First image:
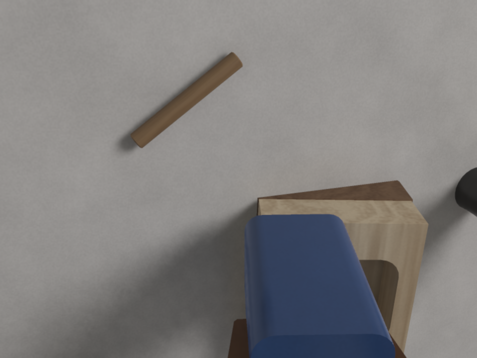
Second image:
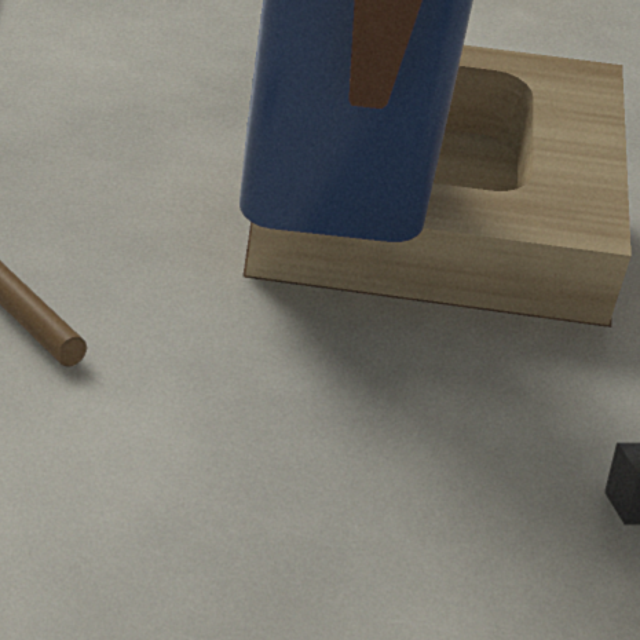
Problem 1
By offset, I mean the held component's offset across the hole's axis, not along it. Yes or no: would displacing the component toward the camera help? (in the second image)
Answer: No
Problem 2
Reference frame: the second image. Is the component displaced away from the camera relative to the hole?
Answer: No
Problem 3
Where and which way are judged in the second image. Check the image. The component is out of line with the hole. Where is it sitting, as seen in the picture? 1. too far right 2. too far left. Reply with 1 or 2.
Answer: 2
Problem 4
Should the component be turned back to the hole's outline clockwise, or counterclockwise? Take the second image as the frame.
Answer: clockwise
